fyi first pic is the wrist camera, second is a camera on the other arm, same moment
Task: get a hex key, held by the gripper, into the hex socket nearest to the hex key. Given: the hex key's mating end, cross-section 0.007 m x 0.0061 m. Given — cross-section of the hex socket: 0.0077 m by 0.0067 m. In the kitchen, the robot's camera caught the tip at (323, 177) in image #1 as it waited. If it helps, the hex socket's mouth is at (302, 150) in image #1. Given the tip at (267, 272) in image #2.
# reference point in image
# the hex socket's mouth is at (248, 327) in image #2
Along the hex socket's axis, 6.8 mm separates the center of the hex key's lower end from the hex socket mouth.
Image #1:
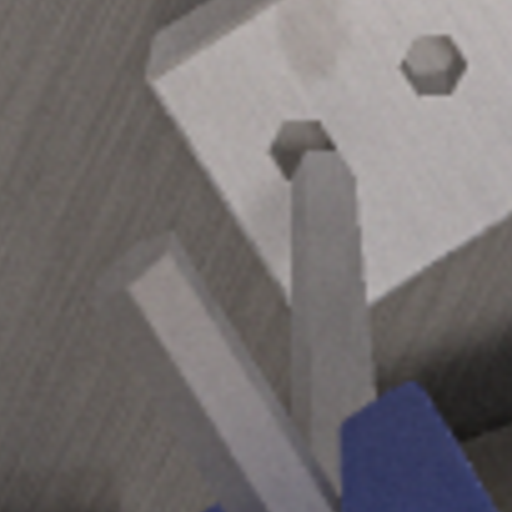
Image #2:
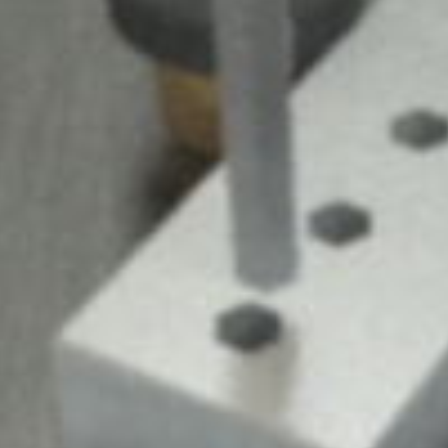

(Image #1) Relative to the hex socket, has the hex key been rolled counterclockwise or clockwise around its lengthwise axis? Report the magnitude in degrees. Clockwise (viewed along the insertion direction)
0 degrees

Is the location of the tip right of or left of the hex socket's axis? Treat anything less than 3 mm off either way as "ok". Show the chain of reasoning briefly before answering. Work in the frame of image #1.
Tip at (323, 177), hex socket at (302, 150)
Gap along the axis ≈ 6.8 mm
Pushed straight in, it lands at (322, 154)
Its miss has a component of 19.4 px right
Scale that way ≈ 8.99 px/mm
Offset = 19.4 / 8.99 = 2.2 mm
Final answer: ok
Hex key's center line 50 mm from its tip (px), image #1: (333, 409)
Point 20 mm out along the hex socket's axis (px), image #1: (303, 221)
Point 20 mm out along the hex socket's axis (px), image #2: (236, 172)
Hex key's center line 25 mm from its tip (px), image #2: (254, 66)
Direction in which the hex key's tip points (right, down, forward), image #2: [-0.02, 0.73, 0.69]
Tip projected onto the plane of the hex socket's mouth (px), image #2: (270, 323)
